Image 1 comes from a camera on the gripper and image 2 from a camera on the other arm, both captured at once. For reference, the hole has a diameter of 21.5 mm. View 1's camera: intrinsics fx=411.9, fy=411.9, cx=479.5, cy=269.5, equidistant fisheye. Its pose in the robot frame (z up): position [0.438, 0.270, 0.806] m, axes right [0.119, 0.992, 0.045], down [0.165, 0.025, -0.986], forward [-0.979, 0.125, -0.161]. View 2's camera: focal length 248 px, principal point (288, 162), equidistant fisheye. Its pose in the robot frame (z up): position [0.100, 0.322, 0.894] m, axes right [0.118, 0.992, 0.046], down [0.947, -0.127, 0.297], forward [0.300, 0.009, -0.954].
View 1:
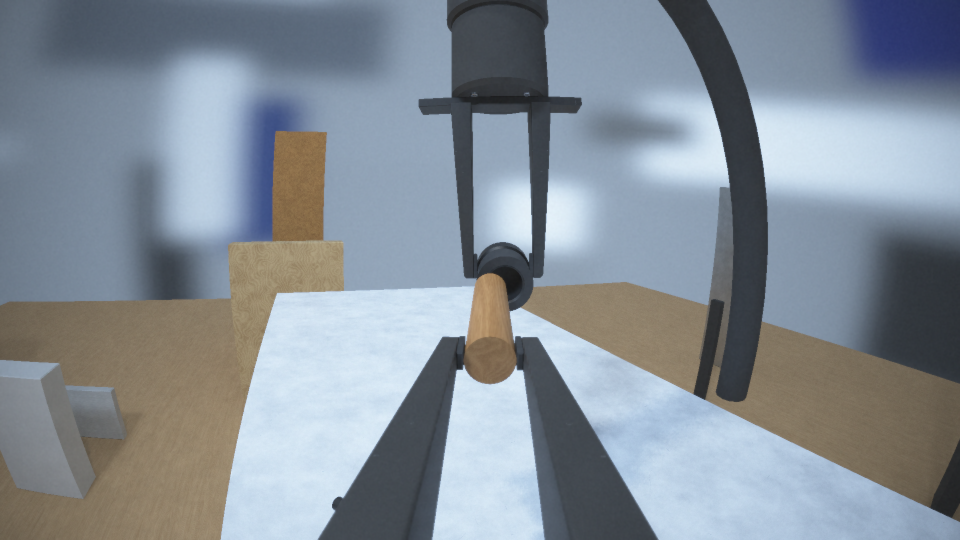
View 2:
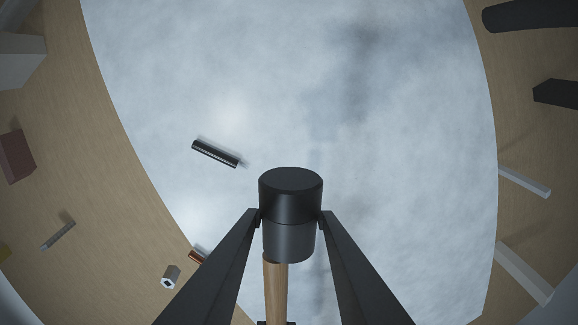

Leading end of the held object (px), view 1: (490, 288)
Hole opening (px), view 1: (504, 284)
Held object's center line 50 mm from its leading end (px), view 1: (490, 316)
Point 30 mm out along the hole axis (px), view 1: (506, 298)
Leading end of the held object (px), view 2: (275, 254)
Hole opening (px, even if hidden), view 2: (288, 246)
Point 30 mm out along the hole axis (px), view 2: (287, 276)
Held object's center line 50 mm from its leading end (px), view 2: (276, 299)
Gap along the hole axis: 8 mm
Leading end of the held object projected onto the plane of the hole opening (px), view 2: (275, 245)
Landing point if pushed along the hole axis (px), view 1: (490, 285)
